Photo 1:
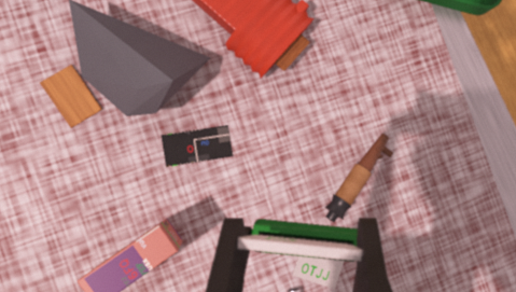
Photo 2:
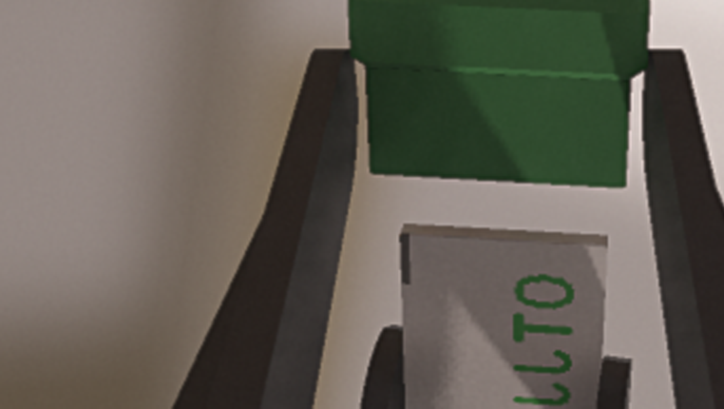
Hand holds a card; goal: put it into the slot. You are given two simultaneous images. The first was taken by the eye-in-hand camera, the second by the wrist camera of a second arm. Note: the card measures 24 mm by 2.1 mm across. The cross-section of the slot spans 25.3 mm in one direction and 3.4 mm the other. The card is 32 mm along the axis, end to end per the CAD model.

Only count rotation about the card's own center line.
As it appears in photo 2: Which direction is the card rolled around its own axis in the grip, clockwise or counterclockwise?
counterclockwise
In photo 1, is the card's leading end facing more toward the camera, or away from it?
away
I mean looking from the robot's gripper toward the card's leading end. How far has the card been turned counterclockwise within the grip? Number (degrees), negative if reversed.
-6
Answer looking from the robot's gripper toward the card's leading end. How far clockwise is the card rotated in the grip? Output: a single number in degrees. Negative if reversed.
6
